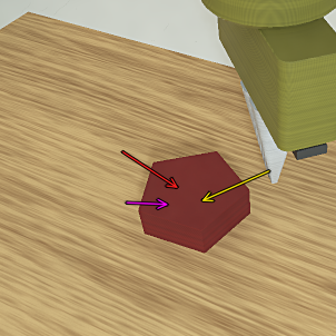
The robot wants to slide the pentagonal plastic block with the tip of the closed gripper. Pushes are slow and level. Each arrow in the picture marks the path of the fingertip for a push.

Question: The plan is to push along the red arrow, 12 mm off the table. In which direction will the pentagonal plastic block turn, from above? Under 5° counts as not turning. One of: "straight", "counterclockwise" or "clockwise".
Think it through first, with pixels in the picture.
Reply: The push goes from (122, 151) to (176, 187).
In the picture, it goes mostly right.
The center of mass is at (193, 199).
The push's line passes through the center of mass.
Pushing right, through the center of mass, slides it with almost no turn.
Answer: straight
